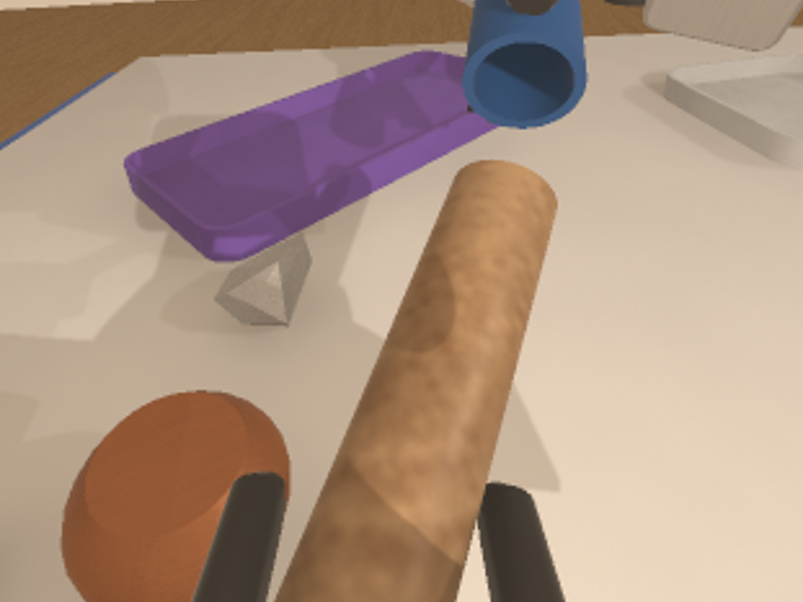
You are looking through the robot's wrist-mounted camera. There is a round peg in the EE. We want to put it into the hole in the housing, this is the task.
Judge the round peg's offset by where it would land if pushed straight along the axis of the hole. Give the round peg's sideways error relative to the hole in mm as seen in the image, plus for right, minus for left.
-2.4 mm
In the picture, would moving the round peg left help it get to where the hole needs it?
No
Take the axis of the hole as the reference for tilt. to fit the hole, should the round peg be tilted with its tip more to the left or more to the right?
left
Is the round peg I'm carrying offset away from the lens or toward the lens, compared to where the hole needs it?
It's offset away from the lens.
